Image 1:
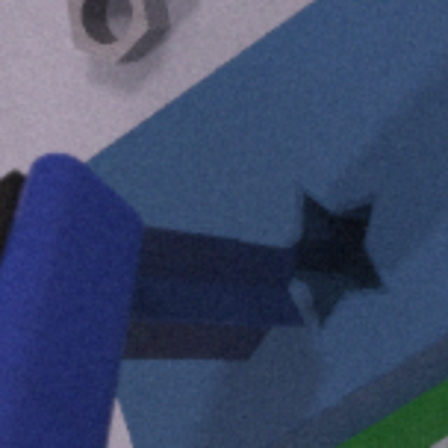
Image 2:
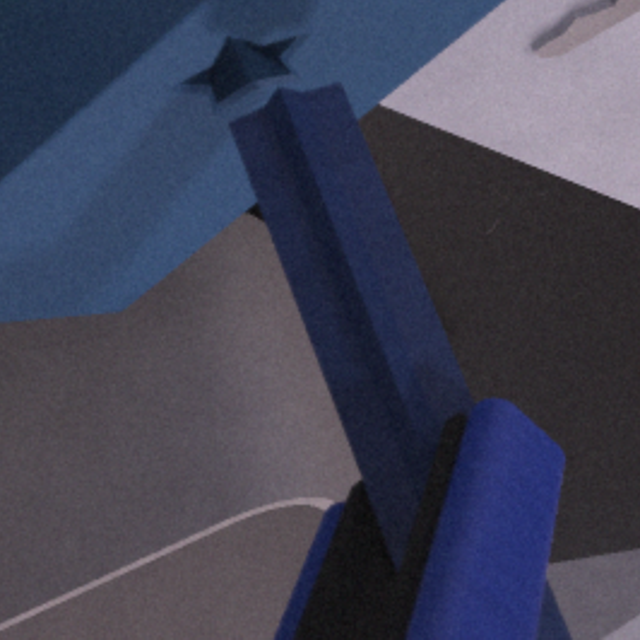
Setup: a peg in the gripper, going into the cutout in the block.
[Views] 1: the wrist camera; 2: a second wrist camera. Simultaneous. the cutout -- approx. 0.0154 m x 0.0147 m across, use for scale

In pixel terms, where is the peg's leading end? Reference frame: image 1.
[259, 295]

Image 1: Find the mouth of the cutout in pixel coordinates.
[327, 254]

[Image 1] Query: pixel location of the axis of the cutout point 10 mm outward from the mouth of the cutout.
[282, 251]

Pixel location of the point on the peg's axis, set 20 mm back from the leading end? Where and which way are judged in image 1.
[162, 287]

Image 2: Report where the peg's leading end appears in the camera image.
[288, 108]

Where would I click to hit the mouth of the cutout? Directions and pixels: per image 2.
[245, 71]

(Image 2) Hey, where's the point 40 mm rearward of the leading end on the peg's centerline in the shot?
[417, 434]

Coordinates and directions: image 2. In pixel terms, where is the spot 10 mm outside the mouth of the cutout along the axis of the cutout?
[276, 140]

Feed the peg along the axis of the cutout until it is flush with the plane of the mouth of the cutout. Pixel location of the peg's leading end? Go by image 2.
[258, 44]

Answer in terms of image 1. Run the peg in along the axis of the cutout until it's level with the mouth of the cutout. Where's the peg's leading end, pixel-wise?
[302, 296]

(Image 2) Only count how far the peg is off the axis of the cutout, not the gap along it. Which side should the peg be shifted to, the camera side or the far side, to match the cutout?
The far side, 5 mm.

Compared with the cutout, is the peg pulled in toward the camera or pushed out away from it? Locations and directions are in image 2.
Pulled in

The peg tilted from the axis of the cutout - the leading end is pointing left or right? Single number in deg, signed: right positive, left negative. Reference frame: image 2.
3

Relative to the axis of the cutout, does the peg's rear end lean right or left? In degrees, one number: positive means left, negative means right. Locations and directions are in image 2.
3

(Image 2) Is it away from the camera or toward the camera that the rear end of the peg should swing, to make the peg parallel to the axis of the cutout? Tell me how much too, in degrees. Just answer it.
toward, 2 degrees

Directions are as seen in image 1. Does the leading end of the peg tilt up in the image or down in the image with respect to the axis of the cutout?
down
